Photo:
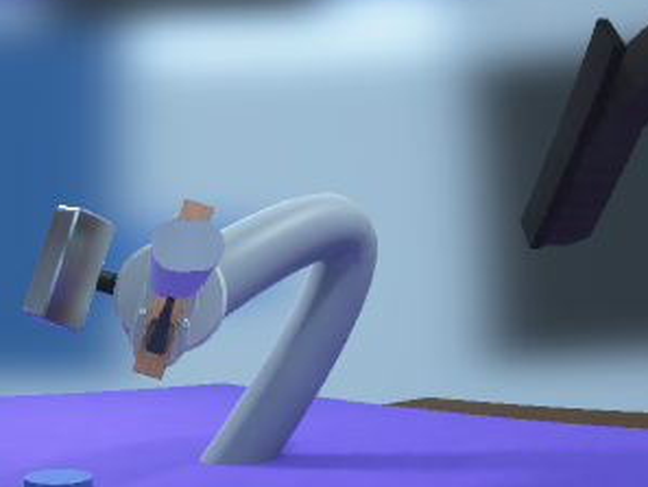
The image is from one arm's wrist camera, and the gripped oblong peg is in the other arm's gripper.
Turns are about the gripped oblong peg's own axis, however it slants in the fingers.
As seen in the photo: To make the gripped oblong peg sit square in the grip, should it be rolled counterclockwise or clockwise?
clockwise

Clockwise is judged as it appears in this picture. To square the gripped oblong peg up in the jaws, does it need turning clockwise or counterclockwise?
clockwise

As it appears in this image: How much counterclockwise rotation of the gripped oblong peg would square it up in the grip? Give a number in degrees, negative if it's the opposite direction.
-18

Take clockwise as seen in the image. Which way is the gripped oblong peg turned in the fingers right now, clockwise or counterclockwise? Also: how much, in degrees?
counterclockwise, 18 degrees
